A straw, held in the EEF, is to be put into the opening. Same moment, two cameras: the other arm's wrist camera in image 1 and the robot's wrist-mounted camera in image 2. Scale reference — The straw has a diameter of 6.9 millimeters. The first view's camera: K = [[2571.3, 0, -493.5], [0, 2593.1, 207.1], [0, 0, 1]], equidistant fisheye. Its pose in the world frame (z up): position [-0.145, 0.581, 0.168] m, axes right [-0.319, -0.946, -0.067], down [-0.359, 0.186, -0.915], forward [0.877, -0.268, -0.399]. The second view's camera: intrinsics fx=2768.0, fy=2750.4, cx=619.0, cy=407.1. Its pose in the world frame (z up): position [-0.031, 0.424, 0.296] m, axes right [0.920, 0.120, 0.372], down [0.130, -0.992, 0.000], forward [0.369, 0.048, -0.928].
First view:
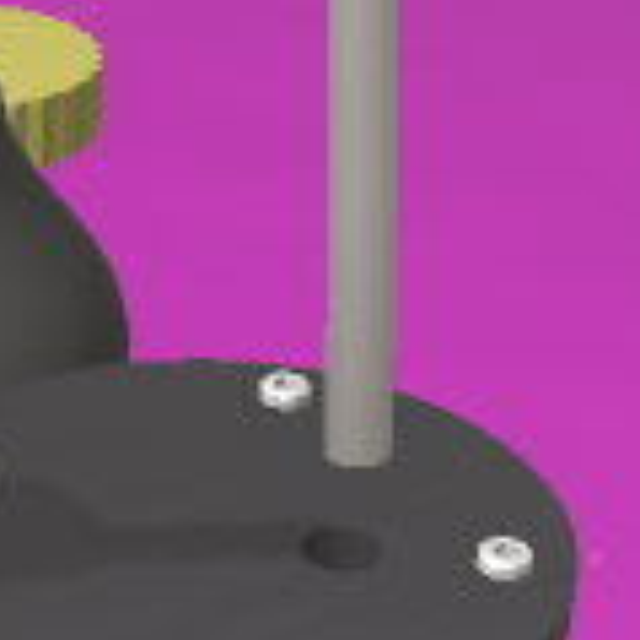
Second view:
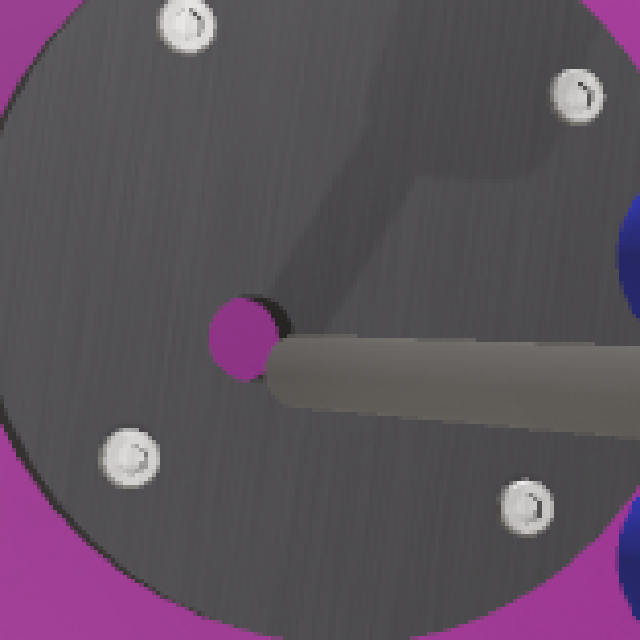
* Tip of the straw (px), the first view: (357, 454)
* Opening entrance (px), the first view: (340, 549)
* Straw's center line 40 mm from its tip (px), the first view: (362, 67)
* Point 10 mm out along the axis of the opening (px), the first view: (349, 463)
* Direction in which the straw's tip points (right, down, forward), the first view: [0.09, 0.96, 0.28]
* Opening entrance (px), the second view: (252, 338)
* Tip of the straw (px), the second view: (298, 371)
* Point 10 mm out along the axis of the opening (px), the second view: (278, 335)
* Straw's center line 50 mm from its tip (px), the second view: (537, 386)
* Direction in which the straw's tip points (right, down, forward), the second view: [-0.48, -0.04, 0.87]
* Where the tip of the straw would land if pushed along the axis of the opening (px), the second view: (274, 372)
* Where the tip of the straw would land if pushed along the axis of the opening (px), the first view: (350, 530)

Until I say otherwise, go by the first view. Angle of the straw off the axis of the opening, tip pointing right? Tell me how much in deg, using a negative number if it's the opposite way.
3.6

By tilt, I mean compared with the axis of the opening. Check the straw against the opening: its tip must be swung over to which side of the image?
Left

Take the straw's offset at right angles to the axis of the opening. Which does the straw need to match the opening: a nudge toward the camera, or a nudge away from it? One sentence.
It needs a nudge toward the camera.

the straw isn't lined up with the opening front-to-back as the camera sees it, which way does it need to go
forward, toward the camera

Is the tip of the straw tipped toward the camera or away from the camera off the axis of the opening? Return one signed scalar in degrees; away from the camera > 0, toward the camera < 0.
-6.5

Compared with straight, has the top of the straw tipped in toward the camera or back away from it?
It has tipped 6.5 degrees back away from the camera.

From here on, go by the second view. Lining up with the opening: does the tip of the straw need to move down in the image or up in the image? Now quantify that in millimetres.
Up, 3 mm

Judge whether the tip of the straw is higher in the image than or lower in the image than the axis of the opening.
Lower
